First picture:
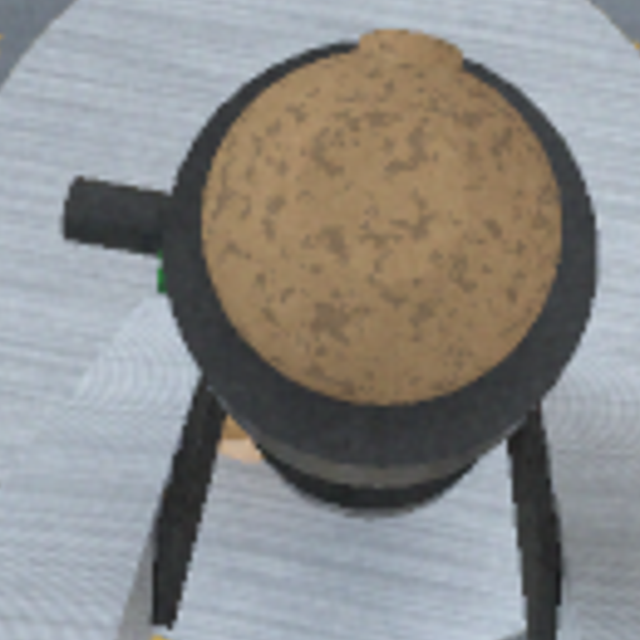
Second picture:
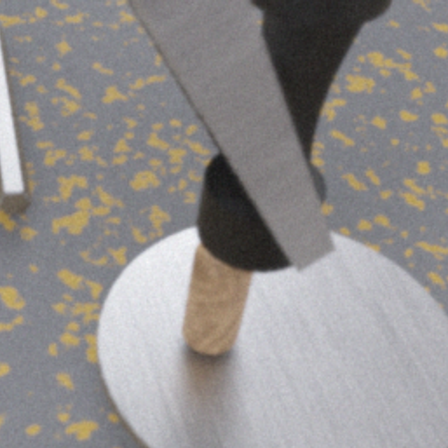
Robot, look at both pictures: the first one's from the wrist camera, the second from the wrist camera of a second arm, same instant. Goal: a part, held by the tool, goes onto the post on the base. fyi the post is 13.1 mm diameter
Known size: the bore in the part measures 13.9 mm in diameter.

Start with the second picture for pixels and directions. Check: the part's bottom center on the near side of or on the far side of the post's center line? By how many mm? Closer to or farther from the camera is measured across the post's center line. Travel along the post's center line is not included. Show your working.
Bottom at (253, 233), post at (226, 249)
Gap along the axis ≈ 16.0 mm
Pushed straight on, it lands at (238, 295)
Its miss has a component of 42.3 px to the near side
Scale that way ≈ 3.52 px/mm
Offset = 42.3 / 3.52 = 12.0 mm
Final answer: 12.0 mm to the near side
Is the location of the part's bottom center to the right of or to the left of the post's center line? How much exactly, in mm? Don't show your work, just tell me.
4.2 mm right
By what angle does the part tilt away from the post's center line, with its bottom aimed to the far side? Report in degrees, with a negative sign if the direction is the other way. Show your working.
If it were straight, the part would be seen about 49° from end-on
It's seen about 49° from end-on
Its back end leans 49 - 49 = 0°
Final answer: 0
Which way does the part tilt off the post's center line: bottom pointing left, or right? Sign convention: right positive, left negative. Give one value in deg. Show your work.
Bottom at (253, 233)
30 mm back along its center line: (288, 82)
If it were straight, that would be at (288, 82)
The difference has a component of 0.0 px right
At about 6.68 px/mm, that's 0.0 / 6.68 = 0.0 mm
Its back end leans asin(0.0 / 30) = 0° that way
Final answer: 0
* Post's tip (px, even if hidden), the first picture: (235, 364)
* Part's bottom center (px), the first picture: (368, 387)
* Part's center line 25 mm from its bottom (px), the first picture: (372, 342)
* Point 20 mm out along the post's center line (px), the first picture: (219, 330)
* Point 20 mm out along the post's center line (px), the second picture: (243, 169)
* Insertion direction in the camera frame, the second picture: [-0.06, 0.59, 0.81]
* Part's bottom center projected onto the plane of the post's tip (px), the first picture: (367, 409)
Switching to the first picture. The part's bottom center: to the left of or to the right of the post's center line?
Right
